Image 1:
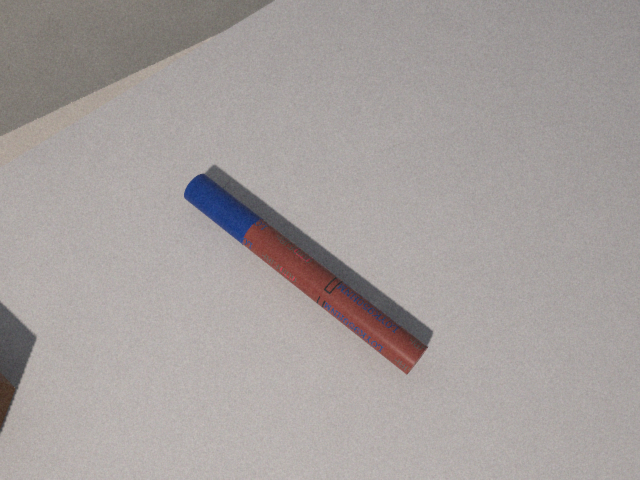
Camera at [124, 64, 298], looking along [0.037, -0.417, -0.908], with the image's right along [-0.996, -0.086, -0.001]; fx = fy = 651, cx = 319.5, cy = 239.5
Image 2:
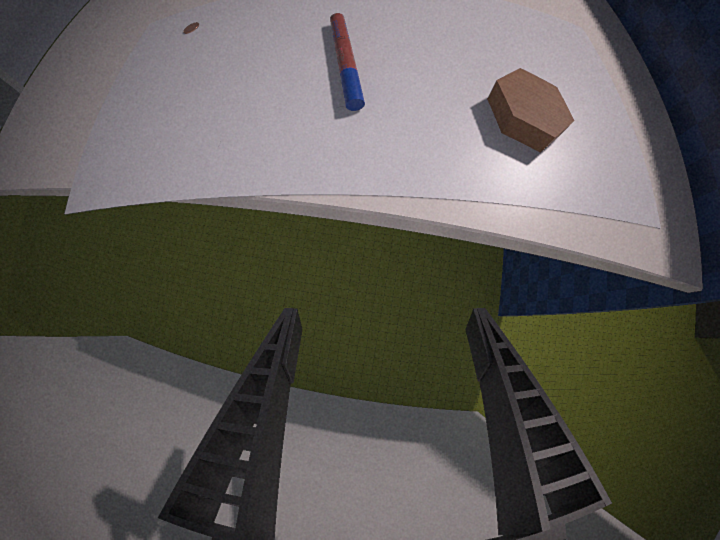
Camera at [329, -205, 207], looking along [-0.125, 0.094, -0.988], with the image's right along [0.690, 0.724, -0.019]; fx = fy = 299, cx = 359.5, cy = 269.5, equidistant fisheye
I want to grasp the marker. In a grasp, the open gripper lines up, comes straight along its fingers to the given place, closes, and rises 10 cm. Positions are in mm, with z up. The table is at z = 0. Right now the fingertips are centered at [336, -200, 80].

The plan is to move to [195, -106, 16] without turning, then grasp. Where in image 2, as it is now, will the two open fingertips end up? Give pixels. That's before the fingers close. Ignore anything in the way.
[294, 106] and [384, 103]

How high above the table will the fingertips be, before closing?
16 mm

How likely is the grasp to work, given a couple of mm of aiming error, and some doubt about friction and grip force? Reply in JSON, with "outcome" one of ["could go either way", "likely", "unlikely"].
{"outcome": "unlikely"}

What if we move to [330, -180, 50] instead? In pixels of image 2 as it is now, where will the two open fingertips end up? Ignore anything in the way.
[331, 284] and [466, 284]

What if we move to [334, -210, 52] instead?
[295, 328] and [434, 329]
